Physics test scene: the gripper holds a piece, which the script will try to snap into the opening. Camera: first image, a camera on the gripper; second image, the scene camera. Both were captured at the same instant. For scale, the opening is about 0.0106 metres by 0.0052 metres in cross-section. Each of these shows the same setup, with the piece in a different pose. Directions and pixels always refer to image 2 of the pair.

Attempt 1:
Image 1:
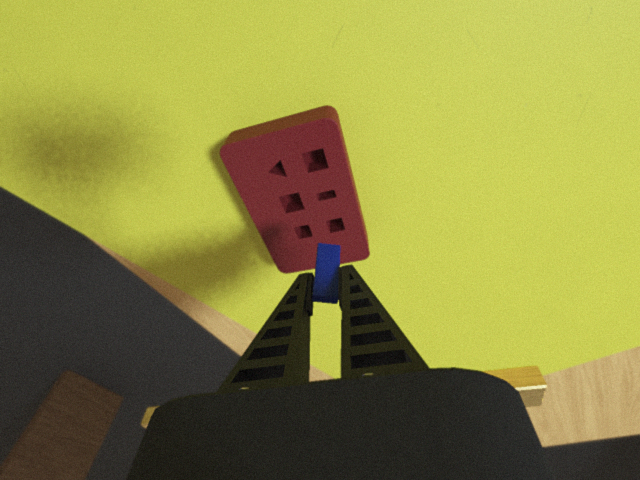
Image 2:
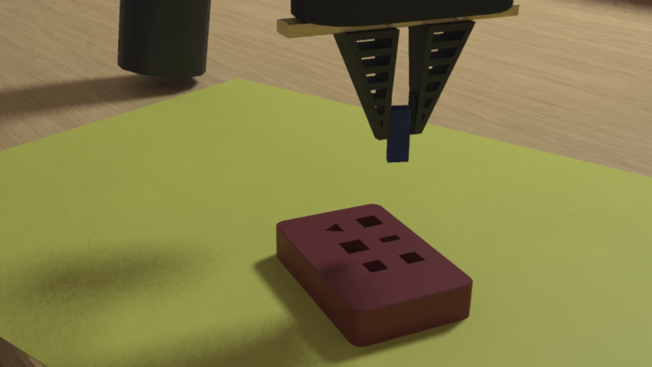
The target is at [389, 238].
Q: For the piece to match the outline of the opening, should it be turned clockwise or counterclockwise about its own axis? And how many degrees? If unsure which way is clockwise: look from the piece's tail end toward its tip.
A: counterclockwise, 21.0°
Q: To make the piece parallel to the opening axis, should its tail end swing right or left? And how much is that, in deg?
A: right, 0.3°
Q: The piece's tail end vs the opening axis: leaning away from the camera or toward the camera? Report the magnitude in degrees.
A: toward, 7.1°
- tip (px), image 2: [397, 159]

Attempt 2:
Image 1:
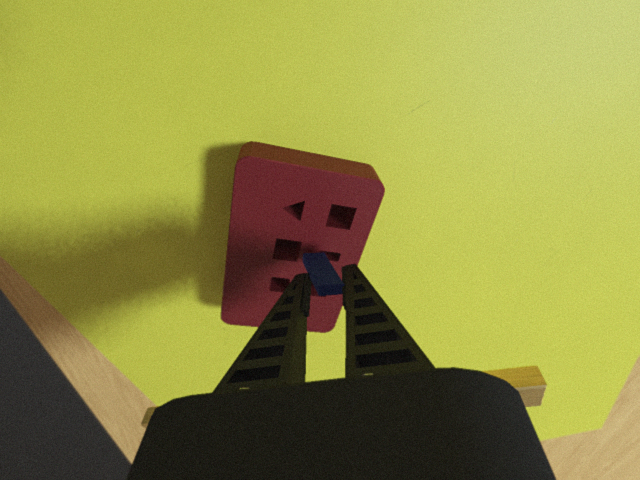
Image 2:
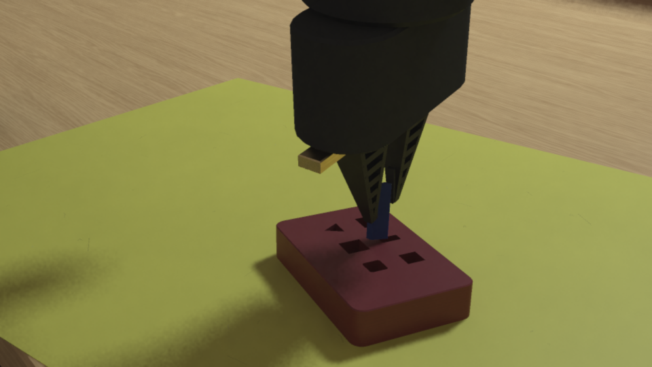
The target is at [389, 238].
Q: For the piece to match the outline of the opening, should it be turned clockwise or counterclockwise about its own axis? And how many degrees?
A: clockwise, 6.1°
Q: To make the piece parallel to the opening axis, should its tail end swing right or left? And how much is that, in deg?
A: left, 1.6°
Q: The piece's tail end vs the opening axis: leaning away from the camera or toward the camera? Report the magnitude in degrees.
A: away, 14.0°
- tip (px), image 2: [376, 238]

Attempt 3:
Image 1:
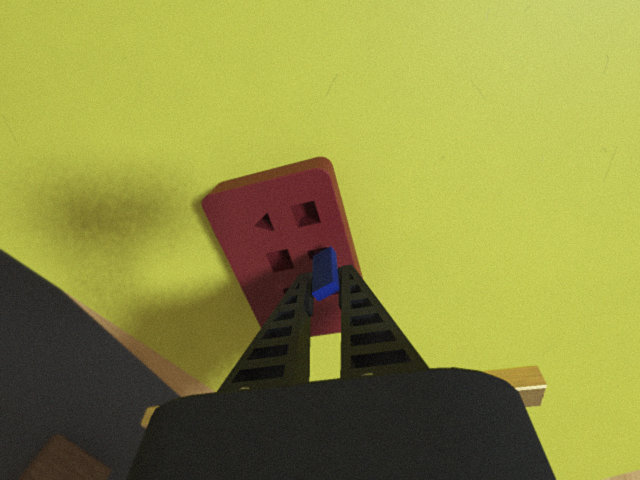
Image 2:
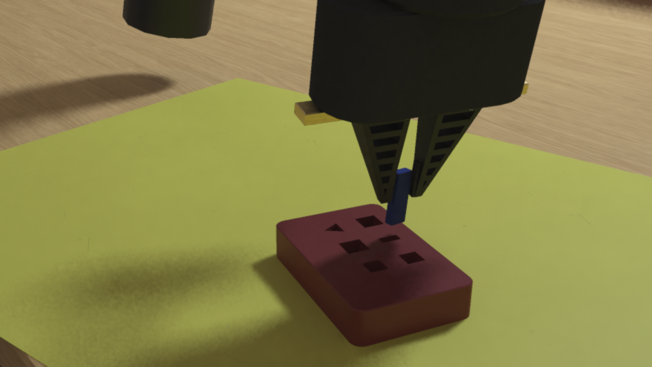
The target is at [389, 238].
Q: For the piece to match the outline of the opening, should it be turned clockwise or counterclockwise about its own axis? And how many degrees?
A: clockwise, 17.4°
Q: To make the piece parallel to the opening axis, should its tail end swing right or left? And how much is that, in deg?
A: left, 4.7°
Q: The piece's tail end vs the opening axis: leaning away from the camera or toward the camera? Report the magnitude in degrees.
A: away, 2.7°
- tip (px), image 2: [394, 221]

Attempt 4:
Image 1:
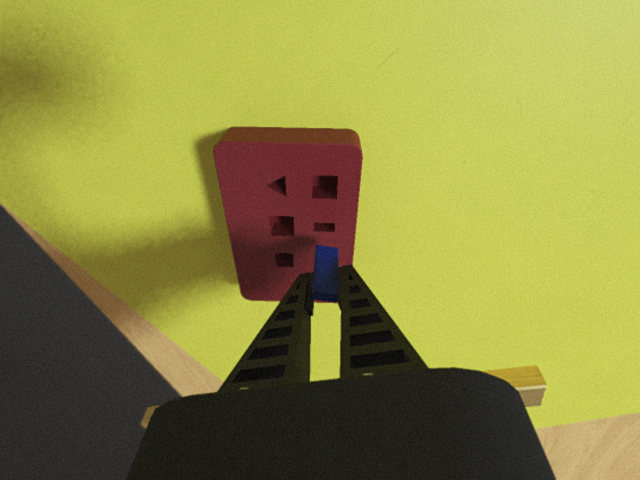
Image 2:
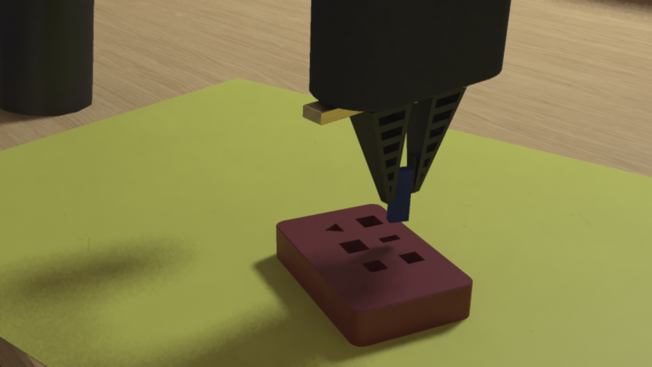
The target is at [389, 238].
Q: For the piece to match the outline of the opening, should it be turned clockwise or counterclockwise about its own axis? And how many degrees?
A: counterclockwise, 10.0°
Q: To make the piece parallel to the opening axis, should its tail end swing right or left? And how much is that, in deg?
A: left, 1.3°
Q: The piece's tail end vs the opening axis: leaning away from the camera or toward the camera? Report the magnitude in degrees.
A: toward, 2.3°
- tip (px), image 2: [397, 219]

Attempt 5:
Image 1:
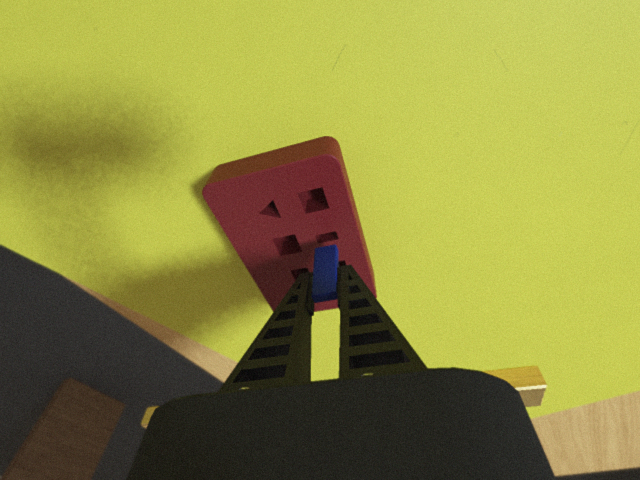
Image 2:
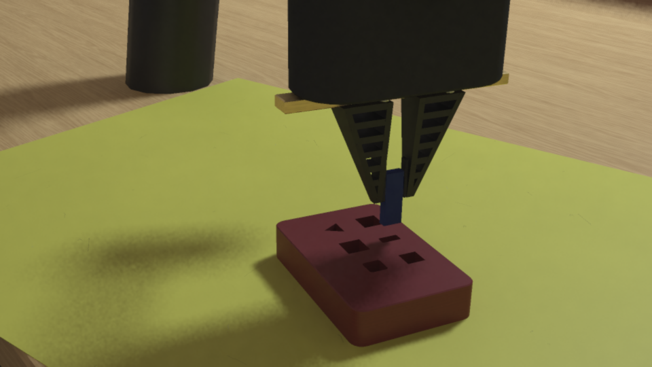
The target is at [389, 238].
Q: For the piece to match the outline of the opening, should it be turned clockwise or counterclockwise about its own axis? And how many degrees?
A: 0.0°
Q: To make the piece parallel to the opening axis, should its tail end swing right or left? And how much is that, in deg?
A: 0.0°
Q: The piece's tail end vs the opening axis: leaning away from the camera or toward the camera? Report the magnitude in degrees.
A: 0.0°
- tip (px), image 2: [390, 222]

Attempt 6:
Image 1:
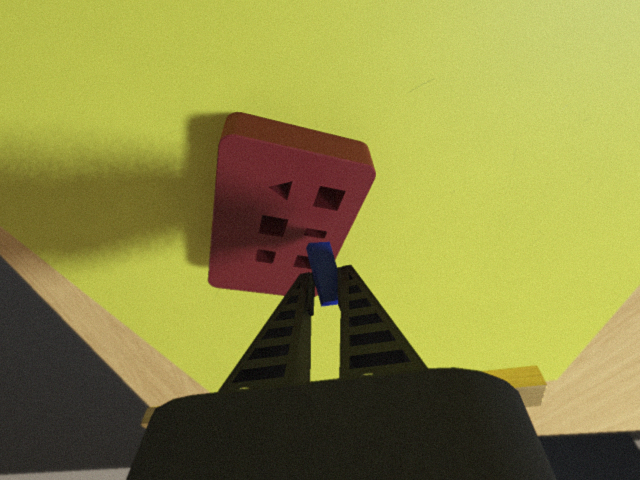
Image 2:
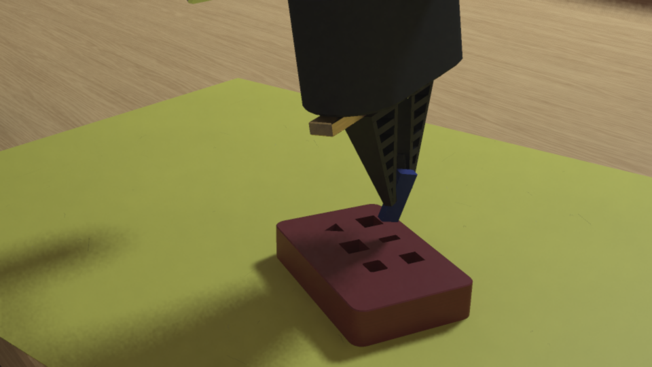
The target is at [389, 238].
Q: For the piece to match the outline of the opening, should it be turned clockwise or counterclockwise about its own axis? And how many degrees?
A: clockwise, 0.8°
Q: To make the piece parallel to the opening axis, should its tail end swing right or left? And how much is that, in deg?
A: left, 17.2°
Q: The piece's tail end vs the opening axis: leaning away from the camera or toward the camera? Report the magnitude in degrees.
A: toward, 1.2°
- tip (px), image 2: [387, 219]
